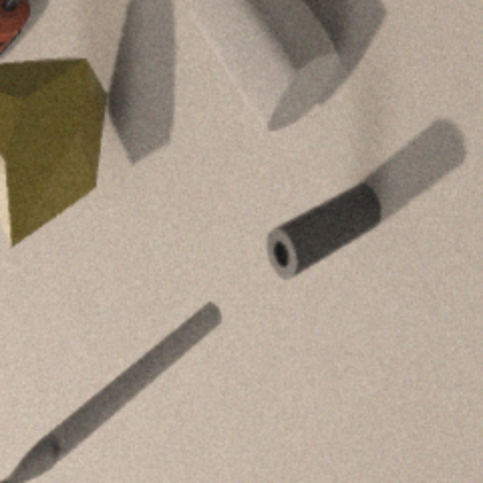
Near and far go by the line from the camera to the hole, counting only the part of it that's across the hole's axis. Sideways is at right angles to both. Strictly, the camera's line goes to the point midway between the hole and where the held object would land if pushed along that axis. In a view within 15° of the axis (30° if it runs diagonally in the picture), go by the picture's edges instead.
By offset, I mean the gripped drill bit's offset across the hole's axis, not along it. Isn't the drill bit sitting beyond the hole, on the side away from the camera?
No
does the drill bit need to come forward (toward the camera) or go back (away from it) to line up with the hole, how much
back, 3.5 mm
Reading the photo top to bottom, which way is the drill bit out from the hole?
Toward the bottom
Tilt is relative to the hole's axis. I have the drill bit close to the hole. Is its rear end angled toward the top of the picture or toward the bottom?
Bottom
